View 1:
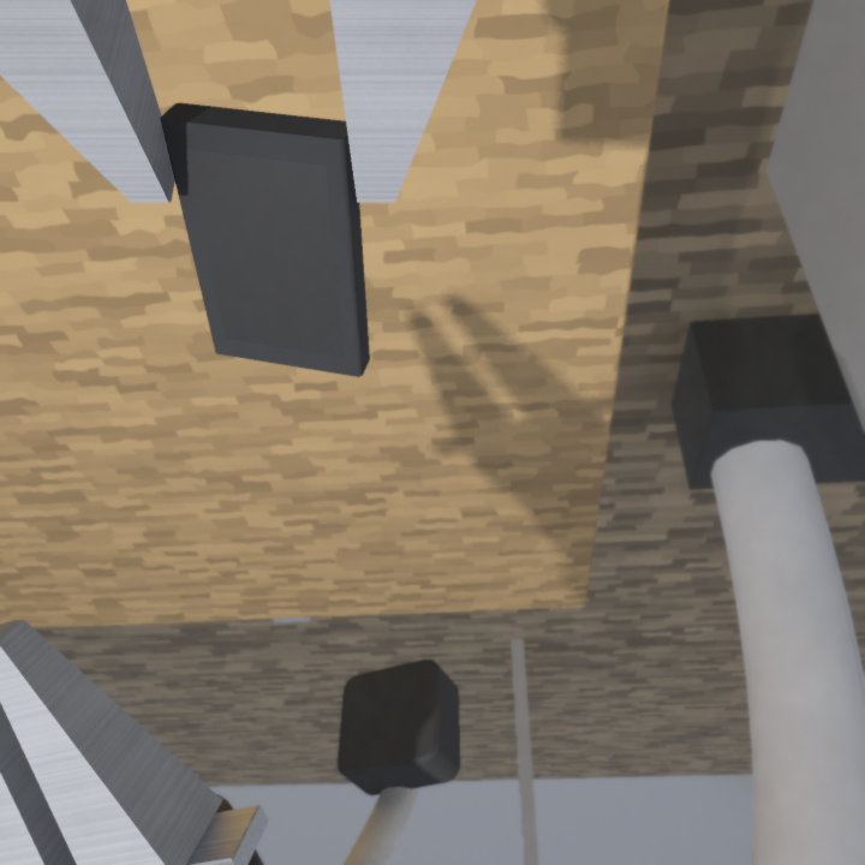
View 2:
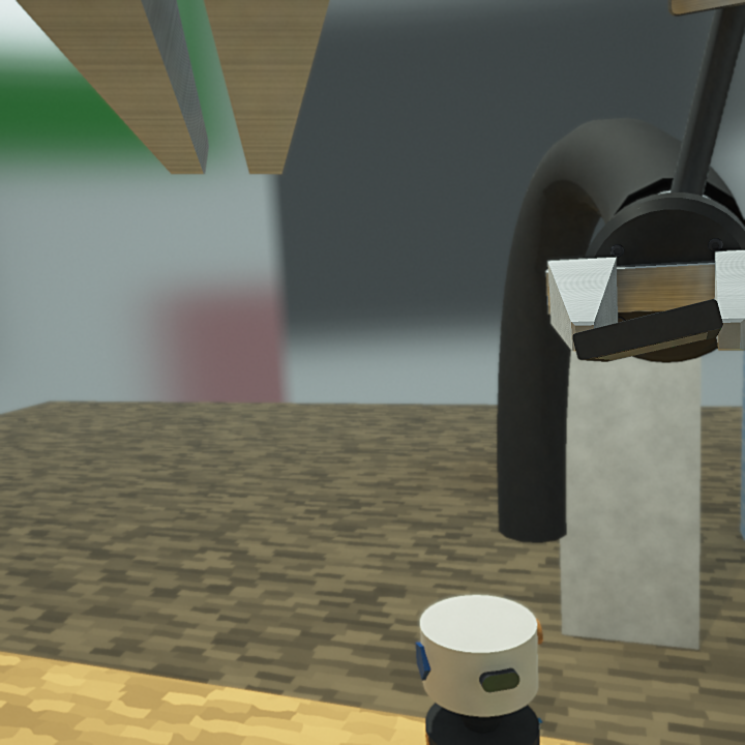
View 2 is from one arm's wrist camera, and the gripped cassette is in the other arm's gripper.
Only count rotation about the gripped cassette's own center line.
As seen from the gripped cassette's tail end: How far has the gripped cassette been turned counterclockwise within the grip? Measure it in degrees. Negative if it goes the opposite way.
-14

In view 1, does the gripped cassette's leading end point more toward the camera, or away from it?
Away

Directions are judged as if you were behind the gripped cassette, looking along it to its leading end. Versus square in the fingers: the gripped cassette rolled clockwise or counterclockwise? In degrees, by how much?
14 deg clockwise

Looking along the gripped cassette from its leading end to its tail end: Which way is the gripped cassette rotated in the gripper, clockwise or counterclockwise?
Counterclockwise

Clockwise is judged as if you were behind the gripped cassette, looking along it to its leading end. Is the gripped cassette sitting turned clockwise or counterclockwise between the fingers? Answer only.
Clockwise
